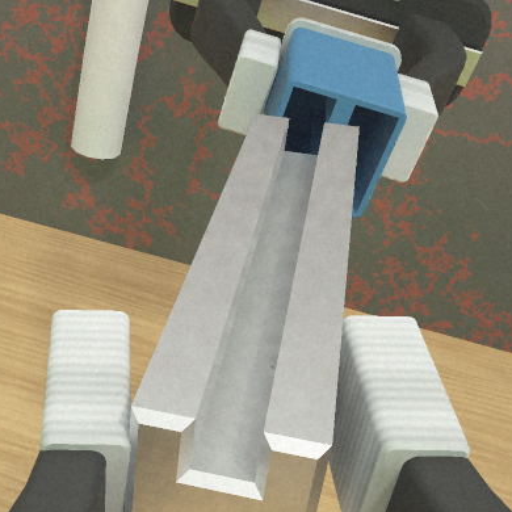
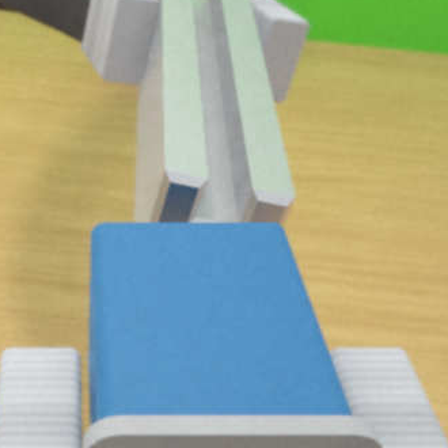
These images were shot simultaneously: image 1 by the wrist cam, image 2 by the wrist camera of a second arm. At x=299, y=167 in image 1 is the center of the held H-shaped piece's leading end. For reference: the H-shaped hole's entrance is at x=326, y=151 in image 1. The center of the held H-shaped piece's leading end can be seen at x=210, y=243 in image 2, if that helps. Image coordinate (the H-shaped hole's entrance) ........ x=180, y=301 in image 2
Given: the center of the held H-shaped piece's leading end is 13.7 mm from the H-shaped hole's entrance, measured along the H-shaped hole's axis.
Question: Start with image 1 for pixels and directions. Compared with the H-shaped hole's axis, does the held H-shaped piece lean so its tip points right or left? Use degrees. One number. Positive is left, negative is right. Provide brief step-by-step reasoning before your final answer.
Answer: Tip at x=299, y=167
50 mm back along its center line: x=270, y=287
If it were straight, that would be at x=290, y=304
The difference has a component of 20.3 px left
At about 7.0 px/mm, that's 20.3 / 7.0 = 2.9 mm
Its rear end leans asin(2.9 / 50) = 3° that way, so its tip points right
Answer: -3
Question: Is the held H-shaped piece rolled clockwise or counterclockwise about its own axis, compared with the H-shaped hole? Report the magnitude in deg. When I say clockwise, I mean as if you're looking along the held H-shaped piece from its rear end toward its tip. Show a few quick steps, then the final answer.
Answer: Across its tip, its midline runs from x=255, y=161 to x=343, y=173
Matched to the H-shaped hole, that would run from x=257, y=153 to x=341, y=181
So it's rolled about 11° counterclockwise
Answer: 11° counterclockwise
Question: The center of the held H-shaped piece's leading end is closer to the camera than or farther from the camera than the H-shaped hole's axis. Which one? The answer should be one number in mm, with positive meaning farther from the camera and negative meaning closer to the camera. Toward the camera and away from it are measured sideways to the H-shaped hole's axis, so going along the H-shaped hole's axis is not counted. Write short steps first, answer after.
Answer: Image 1: tip at x=299, y=167, H-shaped hole at x=326, y=151
Image 2: tip at x=210, y=243, H-shaped hole at x=180, y=301
Let g be the gap along the axis, d the offset away from image 1's camera, and s the offset to the right in image 1
s ≈ -5.2 mm
In image 1 it looks 2.7 mm out along the axis: 0.38 g + 0.93 d + 0.03 s = 2.7
In image 2 it looks 7.6 mm out along the axis: 0.58 g - 0.69 d + 0.42 s = 7.6
Solving: g = 13.8 mm, d = -2.6 mm
Answer: -2.6
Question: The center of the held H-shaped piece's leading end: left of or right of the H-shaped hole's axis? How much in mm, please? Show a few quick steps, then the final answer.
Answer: Tip at x=299, y=167, H-shaped hole at x=326, y=151
Gap along the axis ≈ 13.7 mm
Pushed straight in, it lands at x=300, y=140
Its miss has a component of 25.9 px left
Scale that way ≈ 4.98 px/mm
Offset = 25.9 / 4.98 = 5.2 mm
Answer: 5.2 mm left
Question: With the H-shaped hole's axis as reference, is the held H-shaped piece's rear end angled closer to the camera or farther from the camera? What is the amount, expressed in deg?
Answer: 3° closer
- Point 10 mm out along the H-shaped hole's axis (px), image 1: x=326, y=171
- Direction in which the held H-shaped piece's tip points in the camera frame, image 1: [0.26, -0.52, 0.82]
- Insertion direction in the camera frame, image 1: [0.20, -0.57, 0.80]
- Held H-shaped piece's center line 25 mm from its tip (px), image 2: x=203, y=161
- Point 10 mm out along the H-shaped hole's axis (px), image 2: x=173, y=261
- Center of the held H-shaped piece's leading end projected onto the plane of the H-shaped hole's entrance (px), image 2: x=223, y=296
